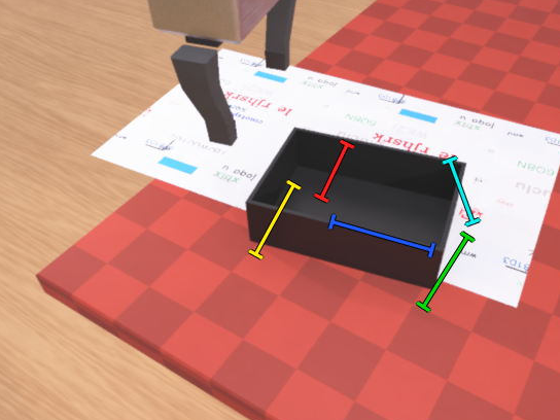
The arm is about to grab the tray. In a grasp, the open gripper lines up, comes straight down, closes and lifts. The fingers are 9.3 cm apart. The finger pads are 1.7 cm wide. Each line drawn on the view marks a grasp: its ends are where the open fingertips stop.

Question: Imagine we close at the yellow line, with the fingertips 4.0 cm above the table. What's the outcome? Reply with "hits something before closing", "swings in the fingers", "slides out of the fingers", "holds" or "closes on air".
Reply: holds
